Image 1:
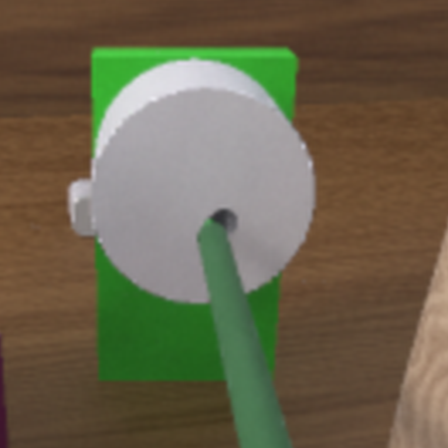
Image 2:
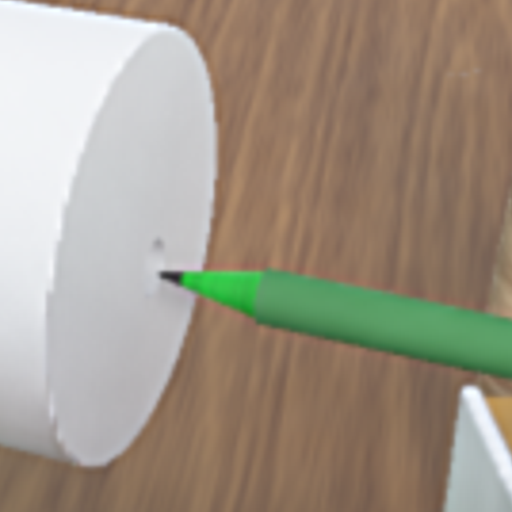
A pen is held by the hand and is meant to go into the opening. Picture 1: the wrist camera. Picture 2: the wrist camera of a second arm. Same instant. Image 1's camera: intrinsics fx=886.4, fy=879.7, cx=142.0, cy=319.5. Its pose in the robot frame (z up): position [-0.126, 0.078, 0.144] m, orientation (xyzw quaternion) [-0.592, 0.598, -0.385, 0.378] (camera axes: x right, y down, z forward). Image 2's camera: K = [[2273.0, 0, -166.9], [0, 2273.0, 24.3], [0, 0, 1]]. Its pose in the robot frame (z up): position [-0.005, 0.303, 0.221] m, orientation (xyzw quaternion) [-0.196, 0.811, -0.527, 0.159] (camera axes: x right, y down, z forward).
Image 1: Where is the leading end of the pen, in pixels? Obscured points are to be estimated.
[207, 218]
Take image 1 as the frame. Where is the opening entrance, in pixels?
[223, 223]
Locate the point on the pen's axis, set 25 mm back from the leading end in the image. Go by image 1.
[216, 252]
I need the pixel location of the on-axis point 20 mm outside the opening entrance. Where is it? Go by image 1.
[231, 249]
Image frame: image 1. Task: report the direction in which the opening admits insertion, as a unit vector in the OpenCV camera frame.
[-0.01, -0.42, 0.91]
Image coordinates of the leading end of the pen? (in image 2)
[158, 273]
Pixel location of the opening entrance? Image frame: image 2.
[153, 268]
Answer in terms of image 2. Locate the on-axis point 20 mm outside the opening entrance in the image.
[299, 299]
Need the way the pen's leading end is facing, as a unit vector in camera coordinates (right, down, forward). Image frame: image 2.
[-0.87, -0.15, 0.46]
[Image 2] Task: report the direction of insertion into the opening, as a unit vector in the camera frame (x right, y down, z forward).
[-0.87, -0.15, 0.46]
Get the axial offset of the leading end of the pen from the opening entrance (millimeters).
2
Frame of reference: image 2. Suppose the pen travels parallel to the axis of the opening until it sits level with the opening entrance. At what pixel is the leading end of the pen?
[141, 270]
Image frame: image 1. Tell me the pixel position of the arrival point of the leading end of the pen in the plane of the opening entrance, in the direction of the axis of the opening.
[206, 216]
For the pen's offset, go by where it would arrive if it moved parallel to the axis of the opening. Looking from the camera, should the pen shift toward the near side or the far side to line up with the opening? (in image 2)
Far side
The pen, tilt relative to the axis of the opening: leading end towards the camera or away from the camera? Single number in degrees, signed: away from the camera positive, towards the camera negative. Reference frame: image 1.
0
